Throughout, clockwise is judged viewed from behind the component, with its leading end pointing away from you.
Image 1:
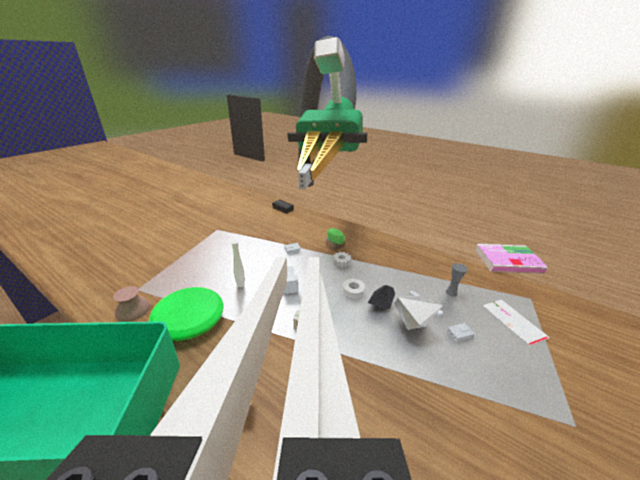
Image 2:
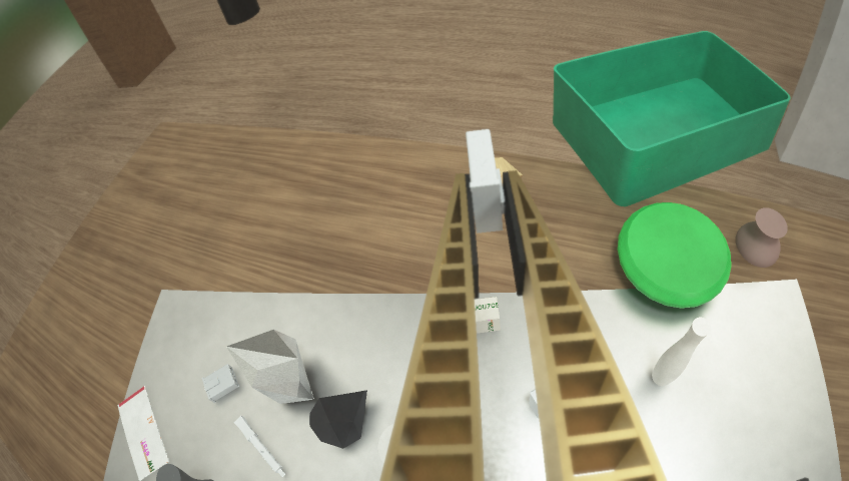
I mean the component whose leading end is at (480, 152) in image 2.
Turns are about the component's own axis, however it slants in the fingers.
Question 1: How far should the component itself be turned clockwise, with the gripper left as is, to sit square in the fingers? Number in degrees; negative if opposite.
4
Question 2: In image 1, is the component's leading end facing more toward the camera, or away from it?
Toward
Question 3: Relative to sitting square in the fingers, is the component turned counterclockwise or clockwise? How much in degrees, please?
4 deg counterclockwise
